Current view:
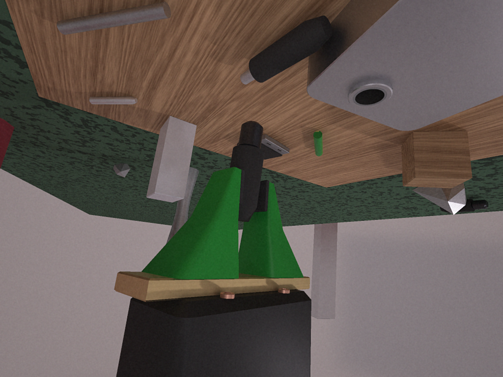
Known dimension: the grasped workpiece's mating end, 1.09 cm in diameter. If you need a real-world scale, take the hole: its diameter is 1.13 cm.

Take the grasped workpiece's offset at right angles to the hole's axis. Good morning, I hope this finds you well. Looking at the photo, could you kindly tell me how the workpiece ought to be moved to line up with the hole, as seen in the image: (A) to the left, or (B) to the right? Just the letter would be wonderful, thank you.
B
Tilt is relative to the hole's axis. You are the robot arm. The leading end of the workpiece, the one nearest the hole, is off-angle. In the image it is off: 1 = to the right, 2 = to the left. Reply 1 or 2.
1
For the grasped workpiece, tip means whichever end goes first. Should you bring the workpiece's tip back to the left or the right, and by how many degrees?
The left, 2°
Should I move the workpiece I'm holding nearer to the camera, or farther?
I should move it nearer.
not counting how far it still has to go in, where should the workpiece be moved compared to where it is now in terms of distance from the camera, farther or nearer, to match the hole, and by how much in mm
nearer, 9.6 mm
